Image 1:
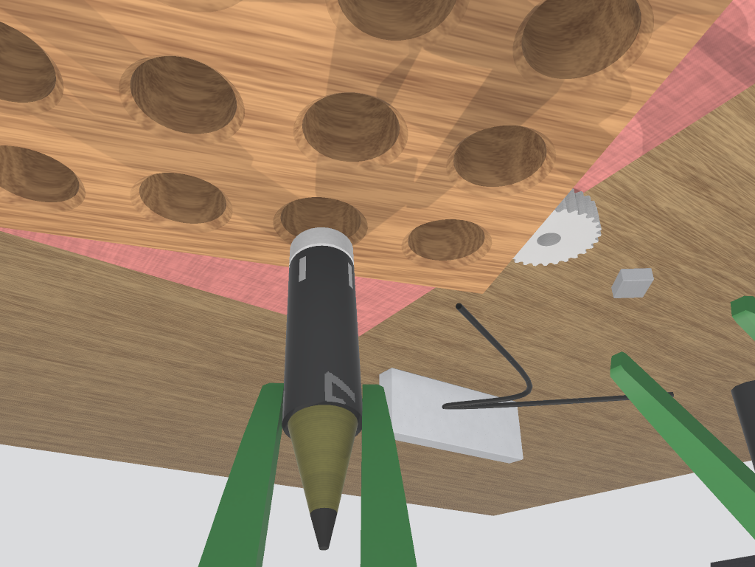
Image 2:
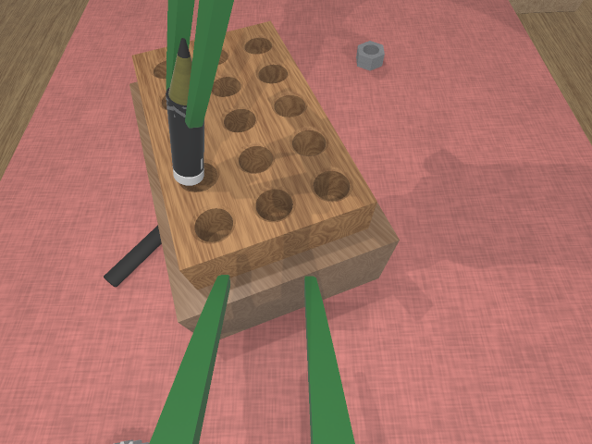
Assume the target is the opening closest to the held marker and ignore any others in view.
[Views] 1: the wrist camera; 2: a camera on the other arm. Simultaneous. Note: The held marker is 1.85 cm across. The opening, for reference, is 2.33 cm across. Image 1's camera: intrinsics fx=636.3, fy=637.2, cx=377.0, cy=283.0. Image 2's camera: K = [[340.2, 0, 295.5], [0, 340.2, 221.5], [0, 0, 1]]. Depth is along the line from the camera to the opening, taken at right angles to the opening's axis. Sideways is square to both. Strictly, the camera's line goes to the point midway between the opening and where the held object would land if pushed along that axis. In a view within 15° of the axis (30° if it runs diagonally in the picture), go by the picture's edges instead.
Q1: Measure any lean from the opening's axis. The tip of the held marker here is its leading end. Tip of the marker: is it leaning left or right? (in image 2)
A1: Left.

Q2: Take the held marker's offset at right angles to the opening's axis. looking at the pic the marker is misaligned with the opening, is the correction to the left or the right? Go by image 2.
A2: to the right

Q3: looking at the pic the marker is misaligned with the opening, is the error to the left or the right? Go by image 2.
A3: to the left

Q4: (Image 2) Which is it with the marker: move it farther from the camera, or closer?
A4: Move it farther from the camera, 1 mm.
